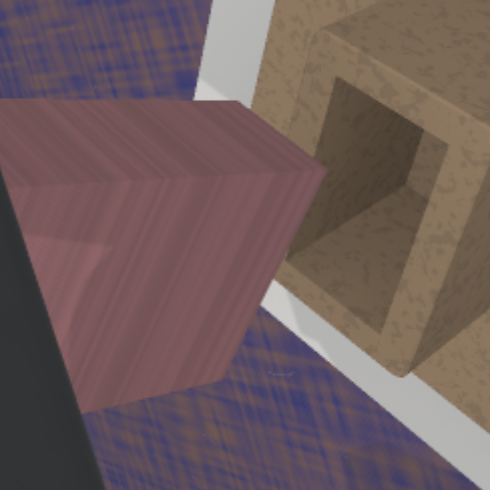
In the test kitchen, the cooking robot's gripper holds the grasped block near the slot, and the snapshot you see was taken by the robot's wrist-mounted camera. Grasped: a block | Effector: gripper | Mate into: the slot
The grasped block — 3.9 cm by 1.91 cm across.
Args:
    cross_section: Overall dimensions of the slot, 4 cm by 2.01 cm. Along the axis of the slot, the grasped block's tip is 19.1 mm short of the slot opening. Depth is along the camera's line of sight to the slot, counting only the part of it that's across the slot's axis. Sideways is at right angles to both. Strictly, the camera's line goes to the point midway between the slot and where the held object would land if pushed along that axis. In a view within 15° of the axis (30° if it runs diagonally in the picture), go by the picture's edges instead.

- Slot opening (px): [359, 208]
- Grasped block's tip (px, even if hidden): [233, 239]
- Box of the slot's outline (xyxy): [285, 75, 449, 335]
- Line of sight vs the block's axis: 40 degrees
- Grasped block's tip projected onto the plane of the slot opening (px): [311, 193]
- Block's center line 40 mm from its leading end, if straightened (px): [33, 358]
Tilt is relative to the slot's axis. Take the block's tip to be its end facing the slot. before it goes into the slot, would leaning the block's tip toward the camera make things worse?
no
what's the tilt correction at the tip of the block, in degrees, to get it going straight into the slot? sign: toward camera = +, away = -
+14°
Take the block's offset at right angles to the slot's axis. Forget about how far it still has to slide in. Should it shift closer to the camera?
Yes
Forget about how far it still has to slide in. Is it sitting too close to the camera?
No
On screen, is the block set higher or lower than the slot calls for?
higher
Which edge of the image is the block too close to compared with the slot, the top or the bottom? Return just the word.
top
